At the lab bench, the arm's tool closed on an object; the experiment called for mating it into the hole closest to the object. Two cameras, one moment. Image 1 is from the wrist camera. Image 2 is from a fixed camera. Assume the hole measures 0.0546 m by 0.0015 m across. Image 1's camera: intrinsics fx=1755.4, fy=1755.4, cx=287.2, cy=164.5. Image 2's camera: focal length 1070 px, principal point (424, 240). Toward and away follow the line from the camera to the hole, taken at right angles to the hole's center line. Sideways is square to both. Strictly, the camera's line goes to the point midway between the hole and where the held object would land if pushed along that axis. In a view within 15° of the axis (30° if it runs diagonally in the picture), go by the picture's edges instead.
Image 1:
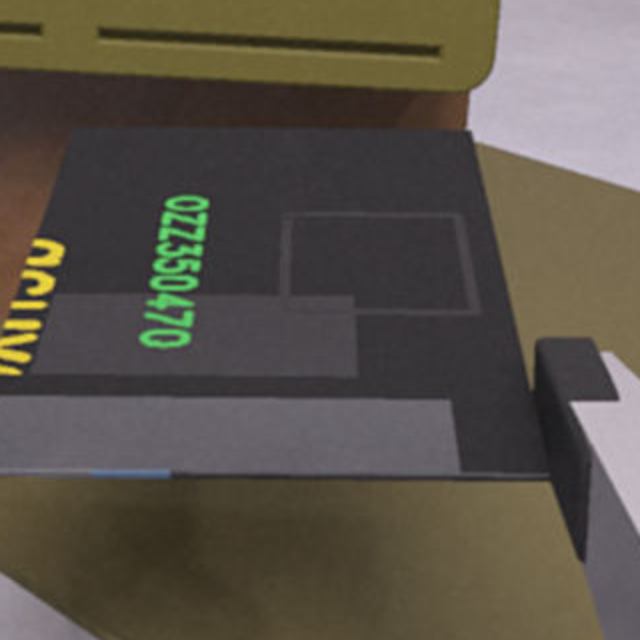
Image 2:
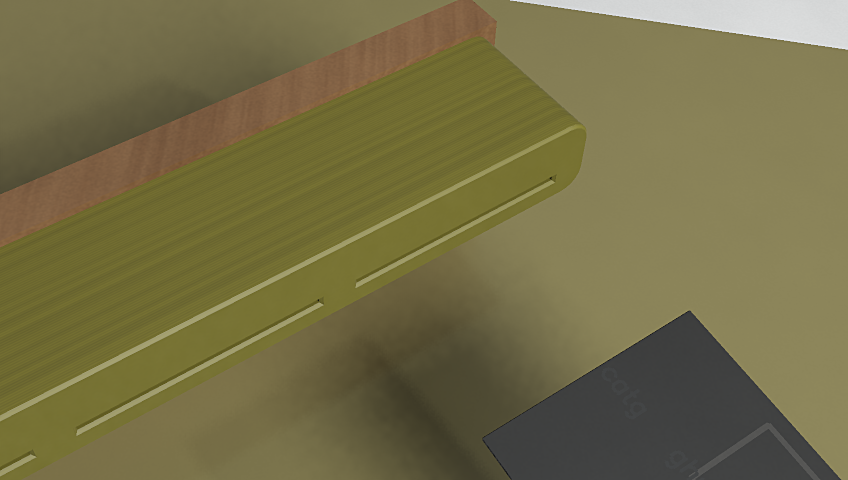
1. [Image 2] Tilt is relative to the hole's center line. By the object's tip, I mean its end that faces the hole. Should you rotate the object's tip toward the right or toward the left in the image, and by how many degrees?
Toward the left, 4.2°
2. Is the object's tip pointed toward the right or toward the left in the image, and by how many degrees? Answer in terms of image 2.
Toward the right, 4.2°
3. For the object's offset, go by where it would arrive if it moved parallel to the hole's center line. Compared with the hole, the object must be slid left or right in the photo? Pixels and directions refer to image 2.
Right
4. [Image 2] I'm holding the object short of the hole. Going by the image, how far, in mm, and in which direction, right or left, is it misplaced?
0.9 mm, left
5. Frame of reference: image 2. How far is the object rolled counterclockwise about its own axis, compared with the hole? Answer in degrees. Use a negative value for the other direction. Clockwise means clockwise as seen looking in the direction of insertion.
3.3
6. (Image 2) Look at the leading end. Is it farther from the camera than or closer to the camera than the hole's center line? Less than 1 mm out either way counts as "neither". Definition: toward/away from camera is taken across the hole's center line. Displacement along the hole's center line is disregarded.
farther
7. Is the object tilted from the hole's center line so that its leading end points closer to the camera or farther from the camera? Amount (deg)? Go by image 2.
4.7 degrees closer
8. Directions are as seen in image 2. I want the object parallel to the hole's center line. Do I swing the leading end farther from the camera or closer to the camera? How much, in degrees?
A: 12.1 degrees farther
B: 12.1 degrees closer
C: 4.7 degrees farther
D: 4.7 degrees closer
C
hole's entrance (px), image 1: (269, 44)
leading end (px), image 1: (272, 130)
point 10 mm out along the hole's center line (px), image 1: (270, 58)
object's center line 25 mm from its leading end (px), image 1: (268, 204)
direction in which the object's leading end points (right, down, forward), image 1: [0.01, -0.38, 0.92]
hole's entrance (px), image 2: (460, 228)
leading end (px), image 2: (589, 372)
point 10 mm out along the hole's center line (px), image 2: (487, 257)
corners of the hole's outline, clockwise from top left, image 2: (361, 278), (551, 178), (550, 183), (361, 283)
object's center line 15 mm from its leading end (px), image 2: (636, 429)
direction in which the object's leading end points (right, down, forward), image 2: [-0.55, -0.71, 0.44]
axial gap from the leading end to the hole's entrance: 44.7 mm
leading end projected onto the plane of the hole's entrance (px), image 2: (459, 234)
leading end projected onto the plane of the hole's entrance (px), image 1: (269, 56)
